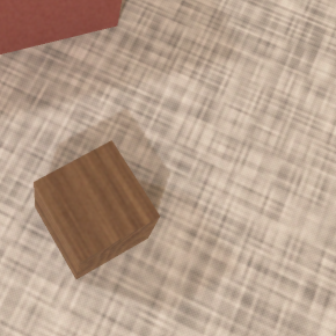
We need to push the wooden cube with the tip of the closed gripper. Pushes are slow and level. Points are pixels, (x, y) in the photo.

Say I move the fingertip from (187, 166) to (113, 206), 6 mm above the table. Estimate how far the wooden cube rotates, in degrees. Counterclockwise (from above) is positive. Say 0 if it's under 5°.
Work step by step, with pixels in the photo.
In the photo, it goes mostly left.
The center of mass is at (93, 211). Projected to the push's height, it's at (92, 218).
The push's line passes through the center of mass.
Pushing left, through the center of mass, slides it with almost no turn.
Answer: 0
